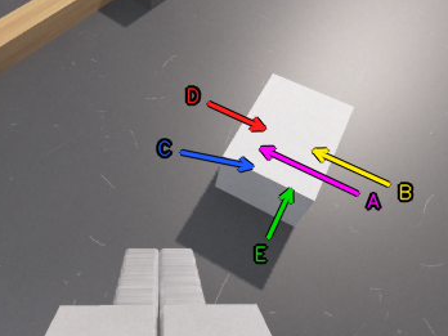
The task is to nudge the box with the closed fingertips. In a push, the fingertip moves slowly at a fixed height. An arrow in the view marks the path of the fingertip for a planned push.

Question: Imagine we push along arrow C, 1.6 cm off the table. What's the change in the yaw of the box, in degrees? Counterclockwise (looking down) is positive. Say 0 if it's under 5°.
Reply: 26
